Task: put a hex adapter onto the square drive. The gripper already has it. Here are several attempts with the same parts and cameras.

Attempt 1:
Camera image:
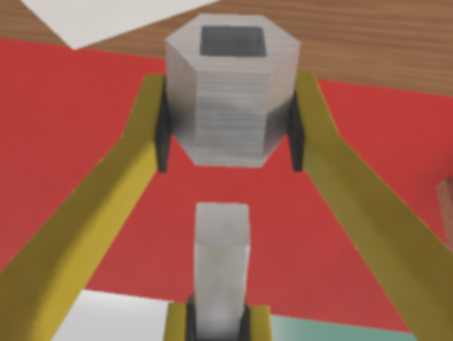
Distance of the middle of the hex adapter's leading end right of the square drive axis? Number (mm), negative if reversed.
0
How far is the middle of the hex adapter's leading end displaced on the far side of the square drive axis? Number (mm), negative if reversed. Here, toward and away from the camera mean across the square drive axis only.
9
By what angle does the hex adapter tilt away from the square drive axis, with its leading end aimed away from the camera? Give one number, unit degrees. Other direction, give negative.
-1
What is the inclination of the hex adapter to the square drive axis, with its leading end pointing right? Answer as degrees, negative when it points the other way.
0
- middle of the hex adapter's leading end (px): [227, 131]

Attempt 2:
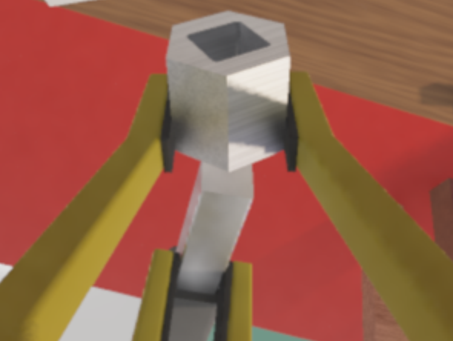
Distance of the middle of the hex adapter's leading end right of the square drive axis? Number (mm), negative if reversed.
-3
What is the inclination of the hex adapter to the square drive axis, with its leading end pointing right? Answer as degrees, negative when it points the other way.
14
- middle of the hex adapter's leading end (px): [229, 131]

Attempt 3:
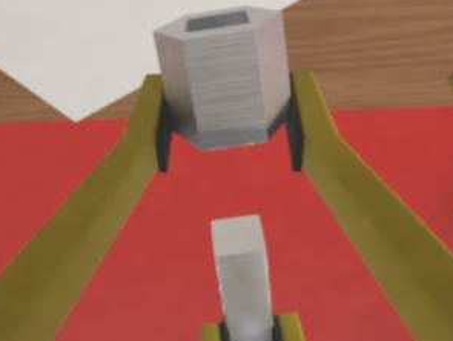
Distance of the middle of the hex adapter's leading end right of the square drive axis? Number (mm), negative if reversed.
2
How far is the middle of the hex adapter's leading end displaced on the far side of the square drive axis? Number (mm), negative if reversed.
1
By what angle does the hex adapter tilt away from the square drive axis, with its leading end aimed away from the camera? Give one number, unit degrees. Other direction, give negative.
-8
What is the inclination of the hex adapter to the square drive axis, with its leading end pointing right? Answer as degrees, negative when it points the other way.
1
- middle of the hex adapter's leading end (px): [232, 123]

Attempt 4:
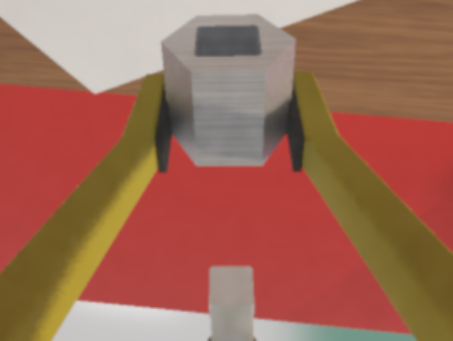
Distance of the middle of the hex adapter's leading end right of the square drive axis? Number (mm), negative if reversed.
0
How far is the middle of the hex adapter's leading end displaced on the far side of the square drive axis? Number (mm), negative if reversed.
0
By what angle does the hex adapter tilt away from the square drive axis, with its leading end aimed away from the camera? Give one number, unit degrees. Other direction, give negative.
0
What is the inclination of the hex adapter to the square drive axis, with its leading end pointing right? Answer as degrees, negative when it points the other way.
0
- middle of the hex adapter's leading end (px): [229, 131]

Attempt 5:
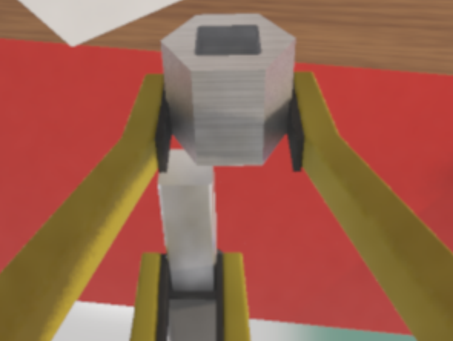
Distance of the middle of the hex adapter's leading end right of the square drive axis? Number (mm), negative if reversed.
10
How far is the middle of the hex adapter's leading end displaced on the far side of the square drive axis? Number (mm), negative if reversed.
-1
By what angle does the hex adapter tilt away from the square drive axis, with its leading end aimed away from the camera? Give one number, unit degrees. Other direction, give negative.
0
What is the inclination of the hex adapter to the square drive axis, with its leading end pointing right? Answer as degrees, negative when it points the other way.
0
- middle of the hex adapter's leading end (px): [229, 131]

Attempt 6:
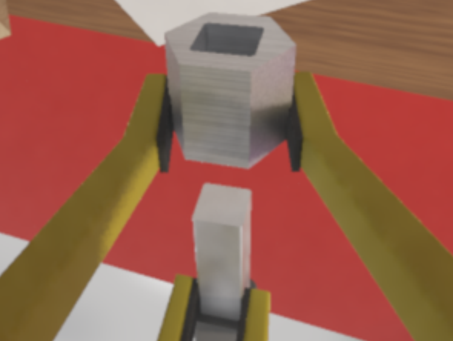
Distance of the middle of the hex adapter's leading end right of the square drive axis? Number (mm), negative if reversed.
2
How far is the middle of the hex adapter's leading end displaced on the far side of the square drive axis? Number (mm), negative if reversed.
0
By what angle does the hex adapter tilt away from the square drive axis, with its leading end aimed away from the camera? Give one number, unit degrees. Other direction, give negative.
-1
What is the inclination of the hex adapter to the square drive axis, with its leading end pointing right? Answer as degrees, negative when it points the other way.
-1
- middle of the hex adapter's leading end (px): [228, 131]
